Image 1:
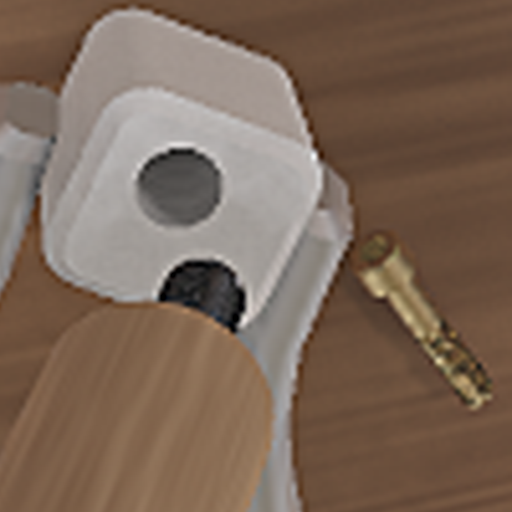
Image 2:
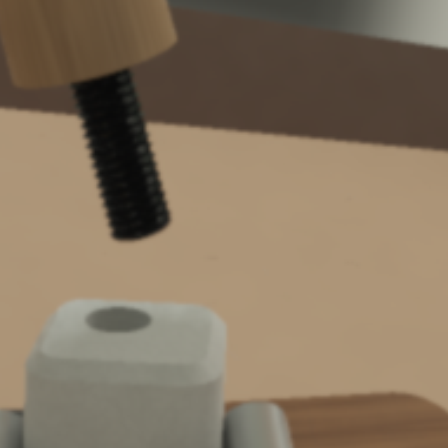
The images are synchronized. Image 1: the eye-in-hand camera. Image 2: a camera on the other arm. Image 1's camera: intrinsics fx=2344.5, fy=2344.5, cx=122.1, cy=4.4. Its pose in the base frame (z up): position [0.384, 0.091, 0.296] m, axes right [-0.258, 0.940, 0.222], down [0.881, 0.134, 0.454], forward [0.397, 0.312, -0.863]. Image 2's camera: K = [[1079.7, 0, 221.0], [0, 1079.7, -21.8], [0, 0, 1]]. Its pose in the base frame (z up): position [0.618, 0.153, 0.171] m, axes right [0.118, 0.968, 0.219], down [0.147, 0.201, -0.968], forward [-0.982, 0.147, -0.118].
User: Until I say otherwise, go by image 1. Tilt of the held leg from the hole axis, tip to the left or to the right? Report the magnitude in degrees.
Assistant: 16° right
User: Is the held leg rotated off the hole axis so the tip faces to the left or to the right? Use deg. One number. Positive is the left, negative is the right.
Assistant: -16
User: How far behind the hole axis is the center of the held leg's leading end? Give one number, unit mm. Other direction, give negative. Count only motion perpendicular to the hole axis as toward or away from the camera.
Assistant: 4.8
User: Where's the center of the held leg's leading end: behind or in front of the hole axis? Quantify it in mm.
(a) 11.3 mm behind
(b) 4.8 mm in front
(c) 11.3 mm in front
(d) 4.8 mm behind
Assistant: d
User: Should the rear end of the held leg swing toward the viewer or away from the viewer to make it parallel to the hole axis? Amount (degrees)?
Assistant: 5° away
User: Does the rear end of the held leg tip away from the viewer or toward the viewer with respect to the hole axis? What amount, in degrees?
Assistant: 5° toward
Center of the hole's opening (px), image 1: (179, 188)
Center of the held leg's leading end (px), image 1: (205, 294)
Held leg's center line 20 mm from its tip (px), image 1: (161, 398)
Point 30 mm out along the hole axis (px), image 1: (211, 340)
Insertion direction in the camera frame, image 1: [-0.07, -0.36, 0.93]
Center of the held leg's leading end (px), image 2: (141, 228)
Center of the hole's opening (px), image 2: (118, 319)
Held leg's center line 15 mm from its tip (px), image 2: (110, 113)
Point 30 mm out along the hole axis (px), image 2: (125, 85)
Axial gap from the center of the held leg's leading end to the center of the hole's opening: 13.0 mm
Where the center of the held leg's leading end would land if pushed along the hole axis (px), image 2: (138, 332)
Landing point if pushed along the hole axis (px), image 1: (191, 231)
